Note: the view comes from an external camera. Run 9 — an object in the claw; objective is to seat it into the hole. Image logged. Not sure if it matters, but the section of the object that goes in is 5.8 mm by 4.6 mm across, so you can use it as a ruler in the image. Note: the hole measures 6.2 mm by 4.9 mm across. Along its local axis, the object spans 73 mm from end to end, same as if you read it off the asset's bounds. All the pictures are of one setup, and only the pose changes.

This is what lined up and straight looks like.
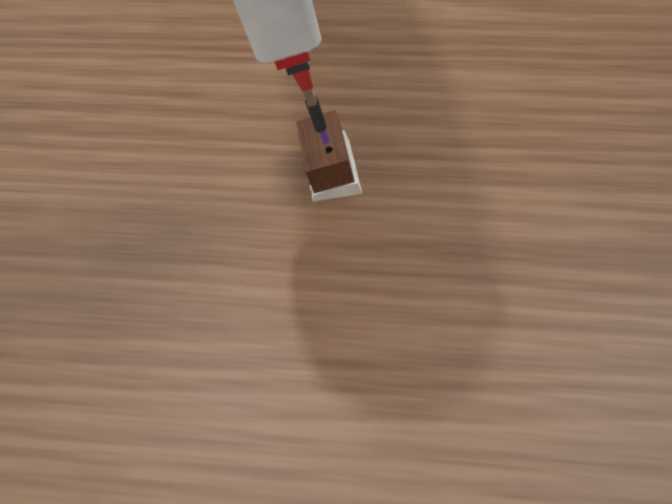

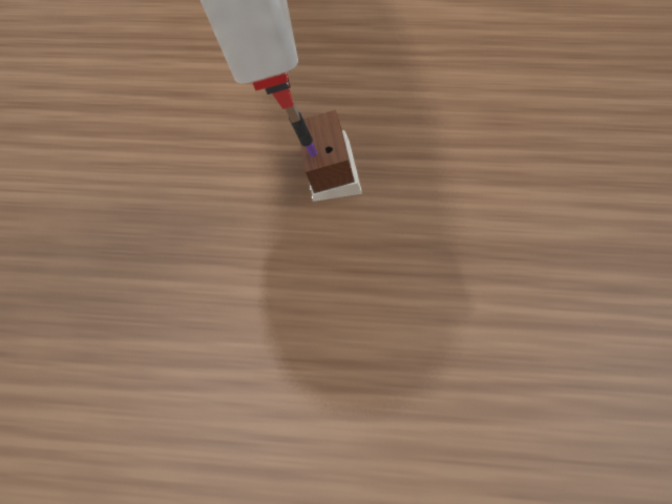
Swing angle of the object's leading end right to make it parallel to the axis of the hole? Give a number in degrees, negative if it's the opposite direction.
-4
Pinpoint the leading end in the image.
(312,153)
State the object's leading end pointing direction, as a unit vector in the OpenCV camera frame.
[0.29, 0.56, 0.78]

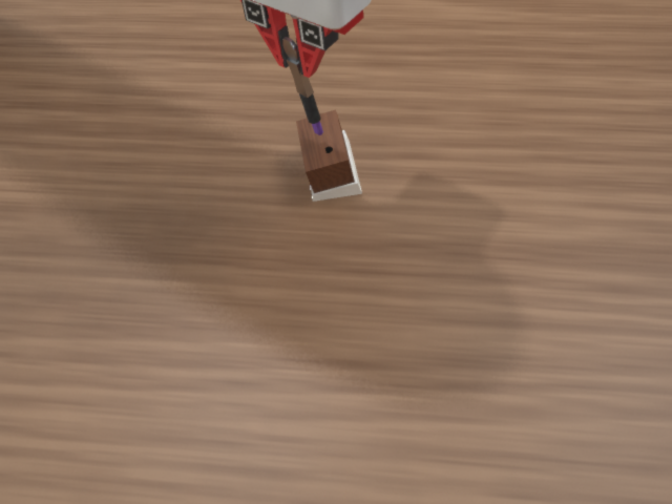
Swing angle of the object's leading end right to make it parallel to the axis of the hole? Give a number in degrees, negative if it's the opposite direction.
1
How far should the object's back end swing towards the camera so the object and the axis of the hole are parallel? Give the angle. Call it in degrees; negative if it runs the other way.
0
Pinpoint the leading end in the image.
(318,132)
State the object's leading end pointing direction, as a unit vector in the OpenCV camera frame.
[0.22, 0.58, 0.78]

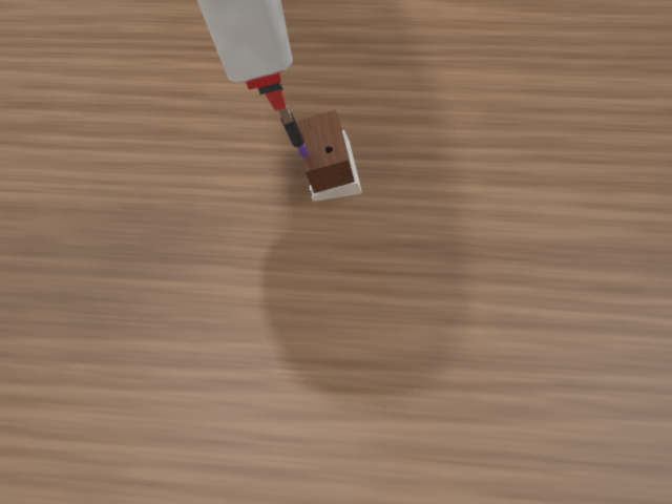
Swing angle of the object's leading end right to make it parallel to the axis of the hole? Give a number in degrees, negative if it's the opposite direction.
-3
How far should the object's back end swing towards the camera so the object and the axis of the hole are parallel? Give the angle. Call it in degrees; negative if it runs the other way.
-1
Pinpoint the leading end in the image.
(303,154)
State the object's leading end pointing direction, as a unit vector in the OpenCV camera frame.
[0.27, 0.55, 0.79]

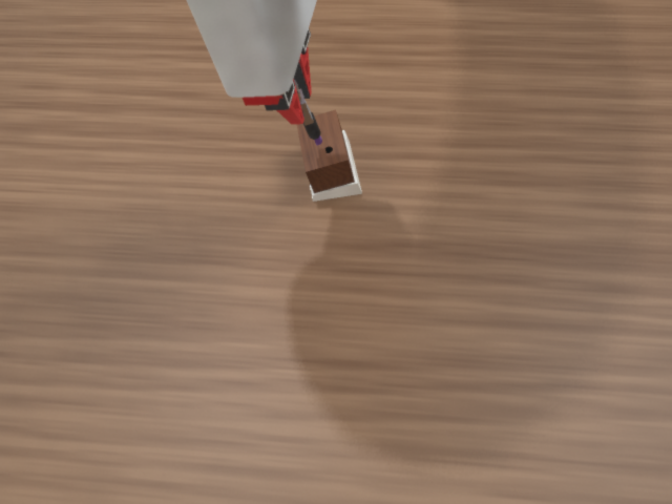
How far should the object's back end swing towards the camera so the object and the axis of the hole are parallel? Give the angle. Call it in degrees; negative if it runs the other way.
-21
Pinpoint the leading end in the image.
(317,141)
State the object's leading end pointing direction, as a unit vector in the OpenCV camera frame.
[0.16, 0.26, 0.95]

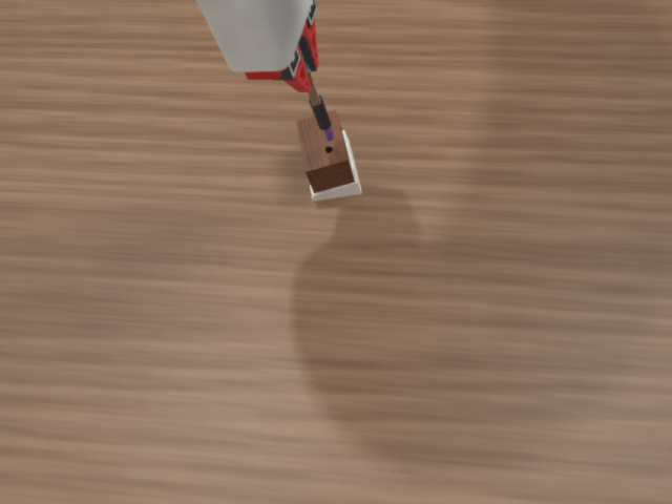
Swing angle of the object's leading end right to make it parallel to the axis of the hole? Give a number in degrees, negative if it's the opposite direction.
-1
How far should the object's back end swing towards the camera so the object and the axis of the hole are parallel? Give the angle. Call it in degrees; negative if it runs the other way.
-3
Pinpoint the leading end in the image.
(329,137)
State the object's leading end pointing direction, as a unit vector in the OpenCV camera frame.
[0.24, 0.53, 0.81]

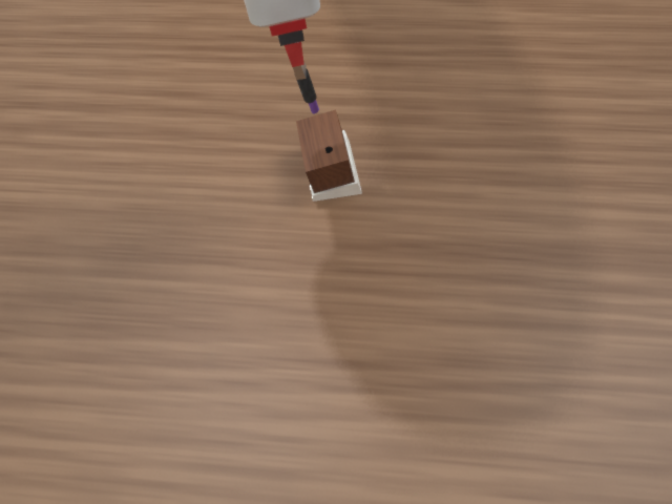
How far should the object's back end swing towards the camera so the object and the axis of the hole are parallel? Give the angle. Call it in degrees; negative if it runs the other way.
-9
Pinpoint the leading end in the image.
(314,110)
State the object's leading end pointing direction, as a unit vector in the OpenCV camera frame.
[0.20, 0.45, 0.87]

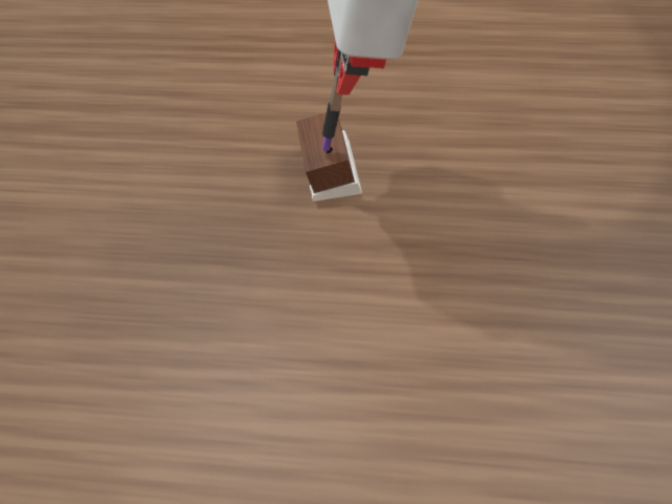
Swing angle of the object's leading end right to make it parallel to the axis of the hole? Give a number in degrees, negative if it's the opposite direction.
23
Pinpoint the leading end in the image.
(325,148)
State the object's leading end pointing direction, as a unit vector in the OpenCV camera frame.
[-0.17, 0.63, 0.76]
